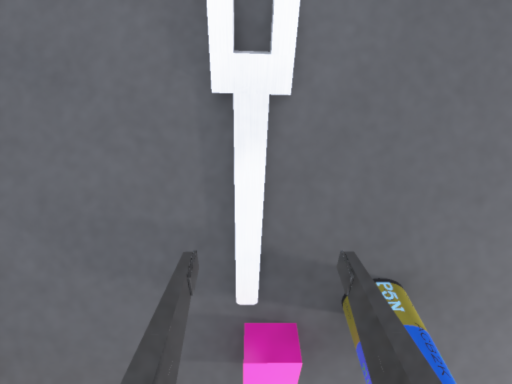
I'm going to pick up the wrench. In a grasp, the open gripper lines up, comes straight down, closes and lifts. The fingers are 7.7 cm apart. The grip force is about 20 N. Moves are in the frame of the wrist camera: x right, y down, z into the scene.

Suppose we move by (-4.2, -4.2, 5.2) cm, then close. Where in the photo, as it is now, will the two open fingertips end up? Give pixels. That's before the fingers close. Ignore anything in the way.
(156, 184) and (260, 185)

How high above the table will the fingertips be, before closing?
0.8 cm

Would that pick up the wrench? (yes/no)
no

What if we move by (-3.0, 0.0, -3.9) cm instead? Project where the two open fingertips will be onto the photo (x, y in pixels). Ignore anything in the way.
(101, 282) and (292, 282)

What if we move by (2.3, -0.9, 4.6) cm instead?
(244, 230) and (350, 230)
